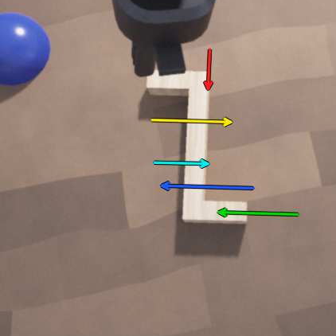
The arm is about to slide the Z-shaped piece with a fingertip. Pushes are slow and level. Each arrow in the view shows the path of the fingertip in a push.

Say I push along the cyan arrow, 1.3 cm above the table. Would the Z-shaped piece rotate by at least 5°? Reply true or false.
true
